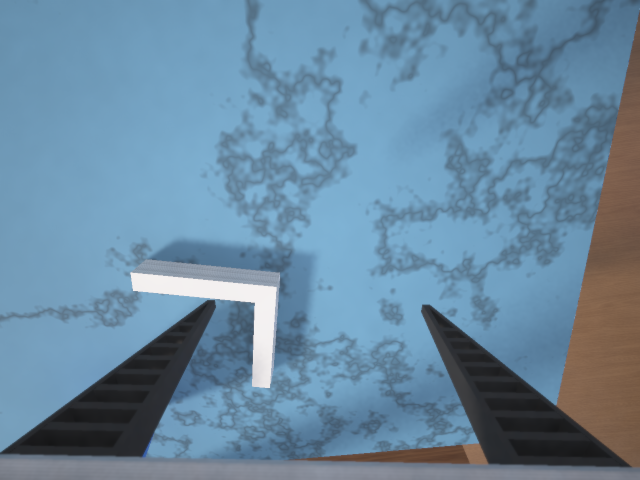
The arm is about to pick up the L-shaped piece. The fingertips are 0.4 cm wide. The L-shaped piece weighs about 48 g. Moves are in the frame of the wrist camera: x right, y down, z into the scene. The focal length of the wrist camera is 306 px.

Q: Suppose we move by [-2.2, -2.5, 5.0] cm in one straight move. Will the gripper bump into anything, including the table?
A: No.

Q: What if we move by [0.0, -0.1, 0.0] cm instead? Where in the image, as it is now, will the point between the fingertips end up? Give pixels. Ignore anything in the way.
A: [318, 304]

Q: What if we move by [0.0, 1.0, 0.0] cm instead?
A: [318, 326]

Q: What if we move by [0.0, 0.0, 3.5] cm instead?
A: [318, 293]

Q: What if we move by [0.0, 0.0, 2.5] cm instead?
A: [318, 296]

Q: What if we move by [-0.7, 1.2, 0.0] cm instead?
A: [303, 330]

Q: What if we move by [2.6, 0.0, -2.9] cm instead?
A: [384, 322]

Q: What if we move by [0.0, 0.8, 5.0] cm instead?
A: [318, 301]
